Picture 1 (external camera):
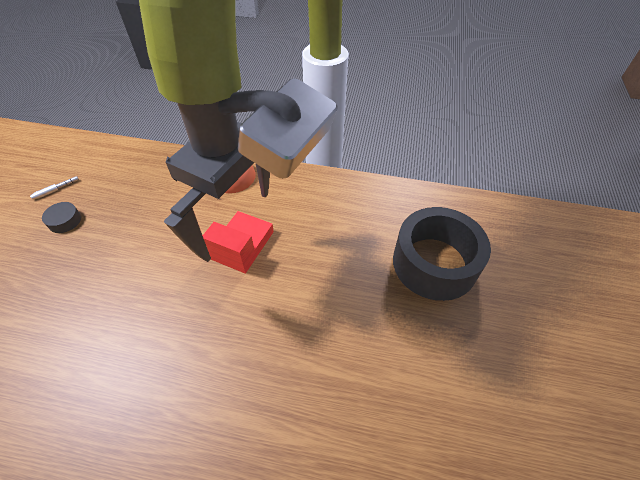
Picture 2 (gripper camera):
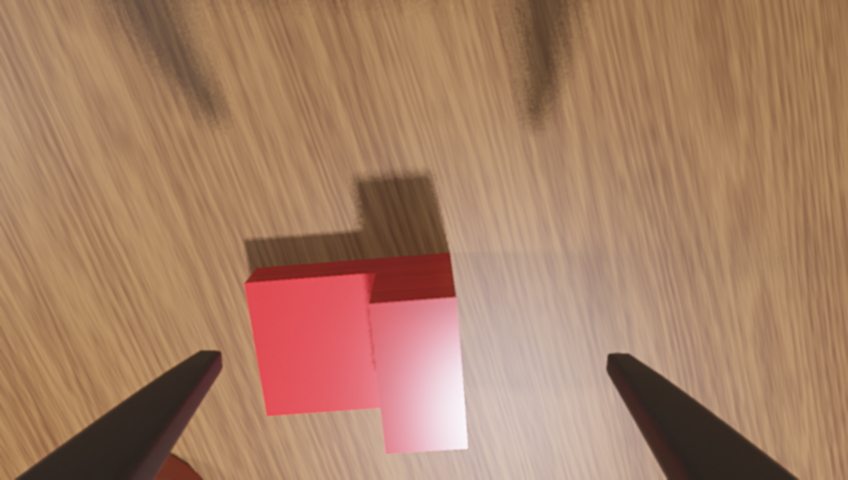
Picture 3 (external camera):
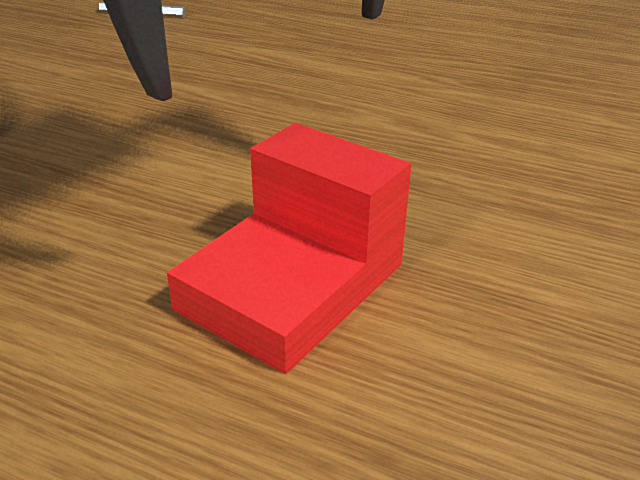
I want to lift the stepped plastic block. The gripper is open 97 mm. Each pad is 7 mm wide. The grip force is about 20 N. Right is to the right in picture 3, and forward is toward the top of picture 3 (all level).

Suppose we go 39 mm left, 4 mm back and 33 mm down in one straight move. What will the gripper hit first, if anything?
Nothing
